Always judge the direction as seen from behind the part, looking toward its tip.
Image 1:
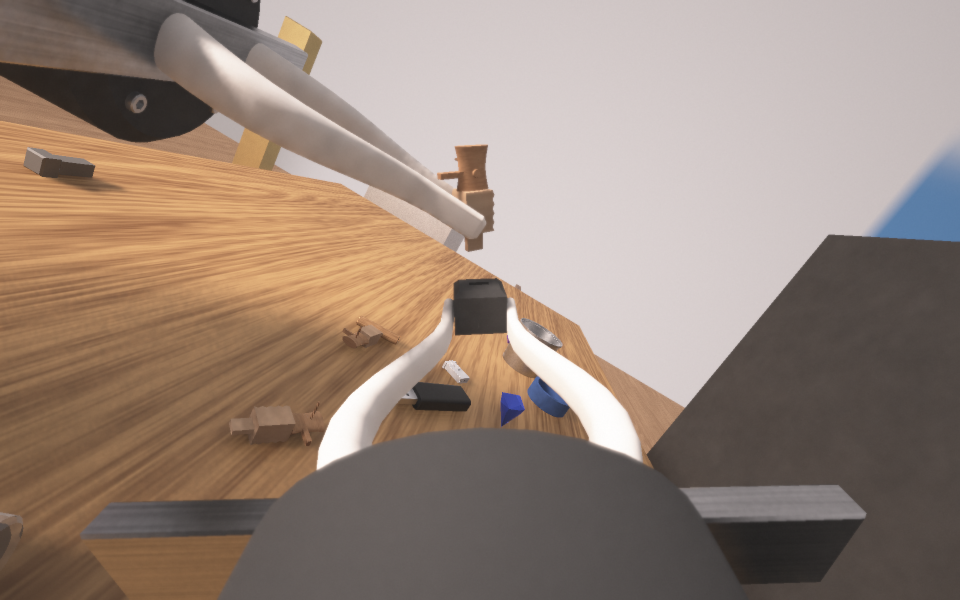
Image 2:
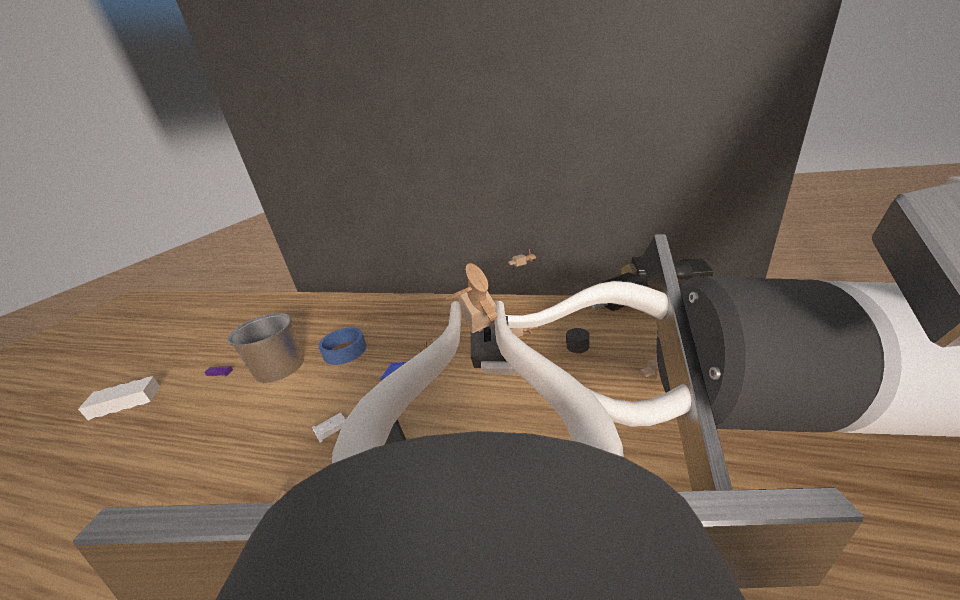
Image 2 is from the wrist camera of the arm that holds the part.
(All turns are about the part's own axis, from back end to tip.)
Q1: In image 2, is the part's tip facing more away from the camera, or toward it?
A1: away
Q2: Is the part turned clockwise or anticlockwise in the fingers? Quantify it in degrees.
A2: 27° anticlockwise
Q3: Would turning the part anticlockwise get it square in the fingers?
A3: no
